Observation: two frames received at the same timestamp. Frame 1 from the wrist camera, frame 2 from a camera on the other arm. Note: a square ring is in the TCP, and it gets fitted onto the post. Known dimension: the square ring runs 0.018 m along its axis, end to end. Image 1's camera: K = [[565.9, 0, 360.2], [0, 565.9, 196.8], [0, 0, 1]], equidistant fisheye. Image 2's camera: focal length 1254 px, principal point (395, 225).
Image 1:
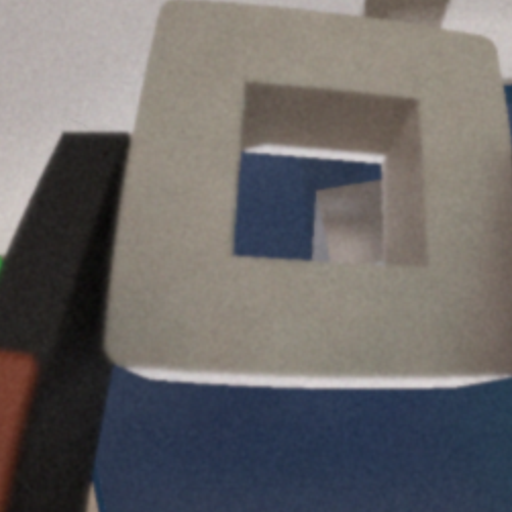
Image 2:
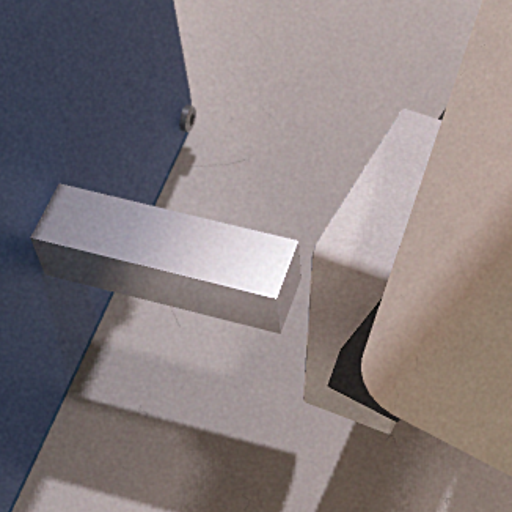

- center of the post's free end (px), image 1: (366, 222)
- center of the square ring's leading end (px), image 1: (310, 224)
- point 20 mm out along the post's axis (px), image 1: (383, 169)
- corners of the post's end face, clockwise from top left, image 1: (316, 190), (397, 177), (416, 255), (332, 270)
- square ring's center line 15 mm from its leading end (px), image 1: (328, 179)
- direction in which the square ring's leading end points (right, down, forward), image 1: [-0.21, 0.37, 0.90]
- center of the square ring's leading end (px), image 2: (353, 255)
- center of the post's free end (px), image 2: (289, 287)
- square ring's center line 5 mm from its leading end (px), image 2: (377, 263)
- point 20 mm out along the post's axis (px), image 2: (391, 313)
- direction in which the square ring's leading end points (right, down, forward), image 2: [-0.93, -0.32, 0.20]
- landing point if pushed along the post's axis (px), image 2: (303, 243)
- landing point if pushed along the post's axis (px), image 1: (309, 245)

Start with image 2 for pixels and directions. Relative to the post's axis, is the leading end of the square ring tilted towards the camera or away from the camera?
away

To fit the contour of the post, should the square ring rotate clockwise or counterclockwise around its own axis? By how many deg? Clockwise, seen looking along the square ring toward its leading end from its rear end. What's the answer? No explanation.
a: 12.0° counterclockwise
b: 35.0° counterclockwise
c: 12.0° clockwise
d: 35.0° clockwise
a

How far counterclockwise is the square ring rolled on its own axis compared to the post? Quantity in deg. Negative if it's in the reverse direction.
-12.0

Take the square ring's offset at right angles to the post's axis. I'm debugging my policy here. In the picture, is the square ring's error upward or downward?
Upward

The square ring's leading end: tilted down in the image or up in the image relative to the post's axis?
up

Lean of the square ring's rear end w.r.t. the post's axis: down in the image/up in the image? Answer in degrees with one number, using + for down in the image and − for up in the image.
5.7

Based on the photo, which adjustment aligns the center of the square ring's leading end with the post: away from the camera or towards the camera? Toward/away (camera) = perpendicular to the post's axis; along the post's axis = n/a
towards

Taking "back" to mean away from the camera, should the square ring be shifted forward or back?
forward

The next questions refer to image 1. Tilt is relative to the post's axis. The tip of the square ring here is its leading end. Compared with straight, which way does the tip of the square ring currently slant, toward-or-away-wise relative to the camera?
Toward the camera
